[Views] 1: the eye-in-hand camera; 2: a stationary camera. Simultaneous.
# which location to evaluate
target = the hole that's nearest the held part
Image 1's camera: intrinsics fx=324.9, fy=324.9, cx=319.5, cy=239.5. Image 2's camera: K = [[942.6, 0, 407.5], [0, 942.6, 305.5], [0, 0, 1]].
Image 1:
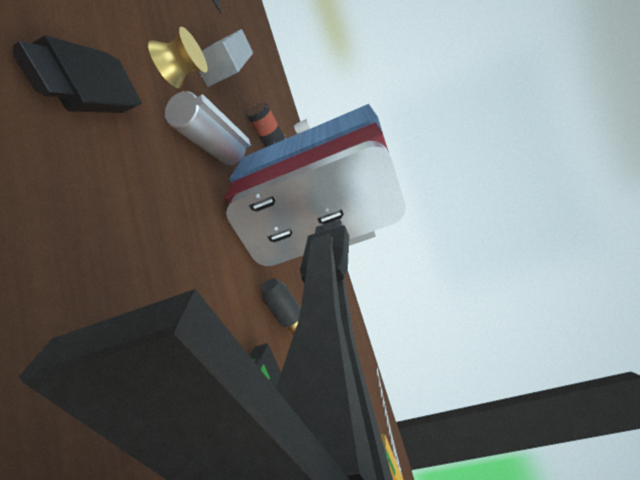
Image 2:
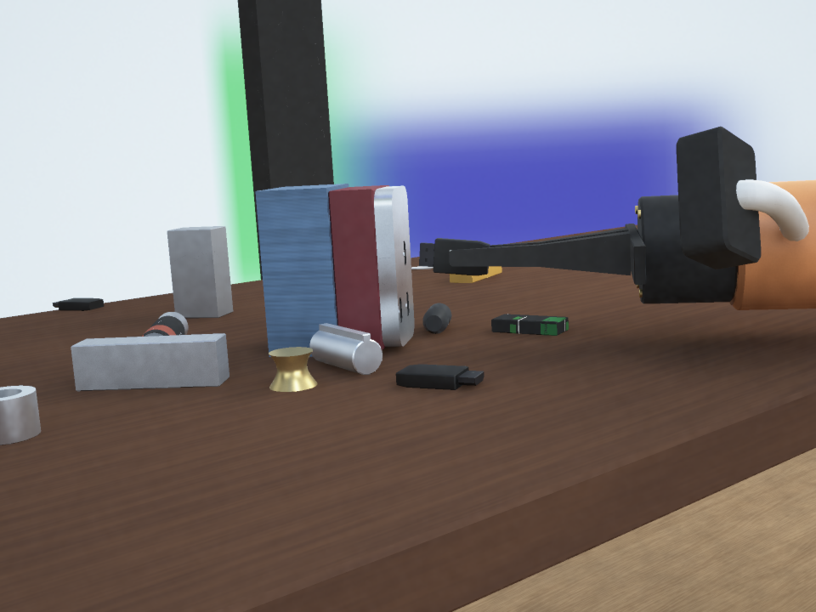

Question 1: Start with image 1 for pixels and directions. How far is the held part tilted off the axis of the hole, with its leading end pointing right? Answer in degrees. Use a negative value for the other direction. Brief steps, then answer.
Leading end at (329, 226)
10 mm back along its center line: (328, 236)
If it were straight, that would be at (330, 236)
The difference has a component of 2.0 px left
At about 1.98 px/mm, that's 2.0 / 1.98 = 1.0 mm
Its rear end leans asin(1.0 / 10) = 6° that way, so its leading end points right
Answer: +6
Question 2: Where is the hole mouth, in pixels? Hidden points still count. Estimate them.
(331, 217)
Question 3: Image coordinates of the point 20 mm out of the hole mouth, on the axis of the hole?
(332, 236)
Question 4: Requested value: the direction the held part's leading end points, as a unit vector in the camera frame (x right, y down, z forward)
[0.10, -0.57, 0.82]
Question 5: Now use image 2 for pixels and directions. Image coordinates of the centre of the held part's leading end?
(420, 254)
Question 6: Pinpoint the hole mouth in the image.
(405, 253)
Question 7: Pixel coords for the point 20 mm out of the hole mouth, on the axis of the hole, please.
(437, 251)
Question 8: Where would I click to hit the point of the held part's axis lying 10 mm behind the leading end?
(436, 255)
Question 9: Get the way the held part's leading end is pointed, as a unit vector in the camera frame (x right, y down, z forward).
[-0.98, -0.08, 0.17]
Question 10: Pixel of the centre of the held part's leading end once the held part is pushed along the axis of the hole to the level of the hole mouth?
(405, 254)
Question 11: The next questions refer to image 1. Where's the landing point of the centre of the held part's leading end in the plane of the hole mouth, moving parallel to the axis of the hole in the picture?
(329, 217)
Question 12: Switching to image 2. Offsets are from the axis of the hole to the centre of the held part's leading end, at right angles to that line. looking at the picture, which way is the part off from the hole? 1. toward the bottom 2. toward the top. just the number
1
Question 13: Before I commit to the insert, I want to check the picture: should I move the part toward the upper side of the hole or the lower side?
Move it toward the upper side in the picture.
